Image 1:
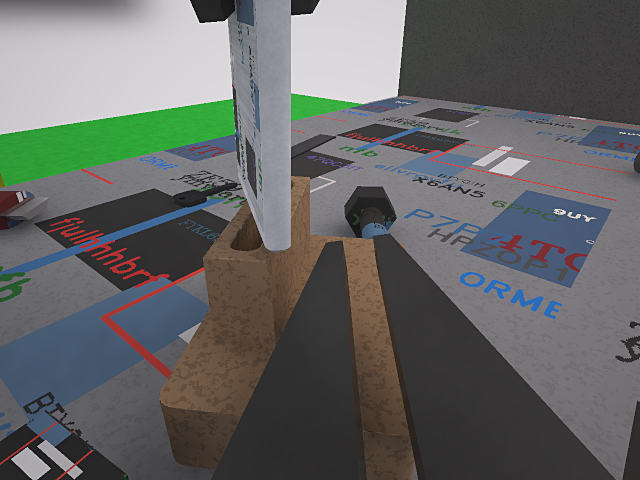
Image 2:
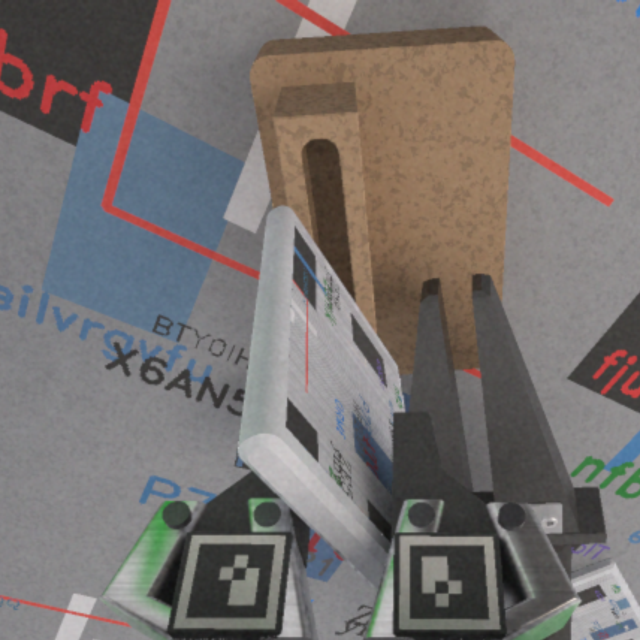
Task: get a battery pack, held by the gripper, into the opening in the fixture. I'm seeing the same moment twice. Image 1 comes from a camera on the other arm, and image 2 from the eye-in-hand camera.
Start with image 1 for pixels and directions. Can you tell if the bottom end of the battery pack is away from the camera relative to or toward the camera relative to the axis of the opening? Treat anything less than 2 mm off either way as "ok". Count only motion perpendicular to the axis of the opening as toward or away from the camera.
Toward
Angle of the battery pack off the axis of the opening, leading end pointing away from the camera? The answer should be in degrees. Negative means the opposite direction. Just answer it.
2
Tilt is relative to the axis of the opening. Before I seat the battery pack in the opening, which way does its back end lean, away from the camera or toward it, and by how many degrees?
Toward the camera, by 2 degrees.
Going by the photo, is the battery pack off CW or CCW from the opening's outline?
It's off 25° CCW.
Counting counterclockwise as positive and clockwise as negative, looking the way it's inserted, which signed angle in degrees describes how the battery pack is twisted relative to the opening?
25°
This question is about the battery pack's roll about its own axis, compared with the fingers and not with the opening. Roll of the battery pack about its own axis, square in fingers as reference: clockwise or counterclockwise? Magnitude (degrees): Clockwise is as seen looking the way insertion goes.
Counterclockwise, 28°
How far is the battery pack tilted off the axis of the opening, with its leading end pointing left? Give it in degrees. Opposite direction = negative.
1
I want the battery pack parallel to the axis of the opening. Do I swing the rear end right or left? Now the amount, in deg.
Left, 1°
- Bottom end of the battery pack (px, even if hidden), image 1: (260, 209)
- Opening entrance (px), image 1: (267, 208)
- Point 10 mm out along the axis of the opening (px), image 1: (266, 181)
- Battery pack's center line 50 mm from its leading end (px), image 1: (253, 36)
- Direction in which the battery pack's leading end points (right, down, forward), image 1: [-0.04, 0.87, 0.50]
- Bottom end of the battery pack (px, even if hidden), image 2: (338, 298)
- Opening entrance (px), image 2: (333, 259)
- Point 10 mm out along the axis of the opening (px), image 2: (333, 277)
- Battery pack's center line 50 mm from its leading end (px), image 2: (346, 419)
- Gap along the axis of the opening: 4 mm
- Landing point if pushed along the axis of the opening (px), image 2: (338, 292)
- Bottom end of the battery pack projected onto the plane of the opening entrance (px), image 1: (261, 219)
